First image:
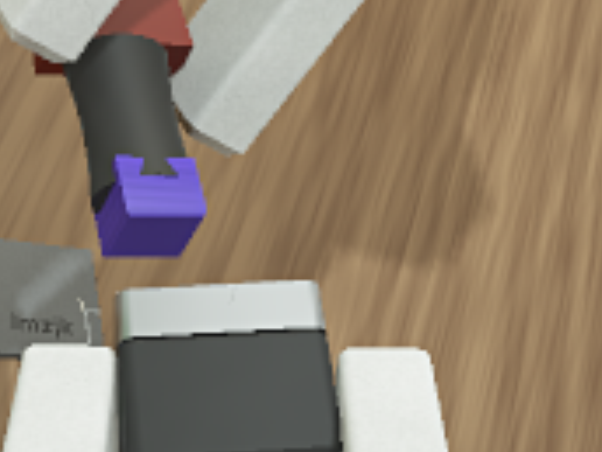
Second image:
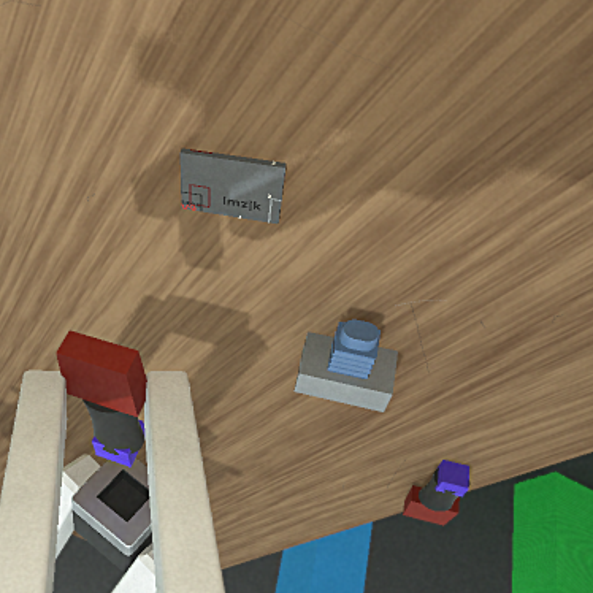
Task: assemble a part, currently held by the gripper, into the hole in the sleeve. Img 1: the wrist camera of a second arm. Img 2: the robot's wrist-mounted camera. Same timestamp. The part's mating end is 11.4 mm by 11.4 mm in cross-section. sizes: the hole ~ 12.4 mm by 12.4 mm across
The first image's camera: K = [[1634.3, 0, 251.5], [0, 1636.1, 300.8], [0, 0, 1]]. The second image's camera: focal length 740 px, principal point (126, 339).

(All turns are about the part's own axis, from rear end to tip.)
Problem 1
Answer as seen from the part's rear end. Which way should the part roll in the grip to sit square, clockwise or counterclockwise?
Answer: Counterclockwise
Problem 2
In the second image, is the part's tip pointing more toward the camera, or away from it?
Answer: Away
